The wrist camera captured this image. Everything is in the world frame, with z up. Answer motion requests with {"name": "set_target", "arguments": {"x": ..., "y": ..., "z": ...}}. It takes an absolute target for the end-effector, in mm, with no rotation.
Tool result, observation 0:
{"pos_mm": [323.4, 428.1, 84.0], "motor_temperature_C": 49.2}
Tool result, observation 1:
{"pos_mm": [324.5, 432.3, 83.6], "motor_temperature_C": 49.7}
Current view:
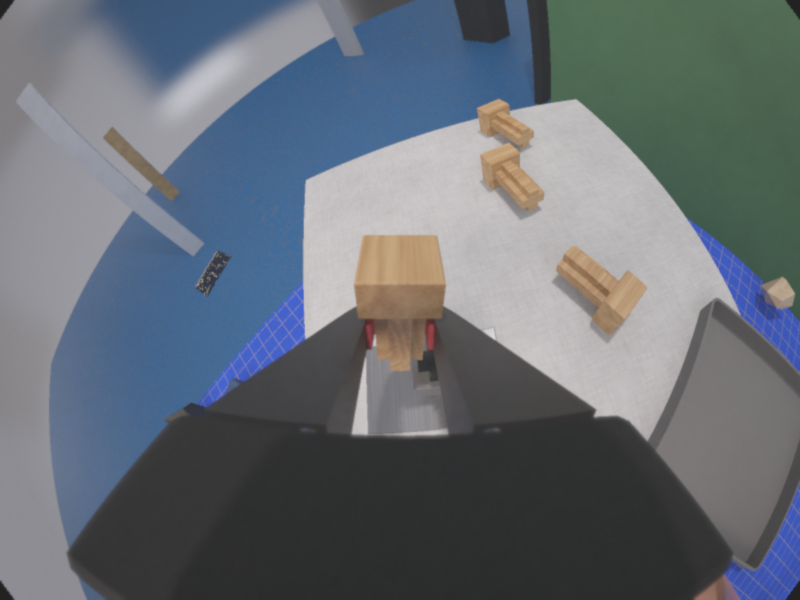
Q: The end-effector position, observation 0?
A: [323.4, 428.1, 84.0]
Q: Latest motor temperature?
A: 49.7 C
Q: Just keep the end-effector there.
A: {"name": "set_target", "arguments": {"x": 324.5, "y": 432.3, "z": 83.6}}
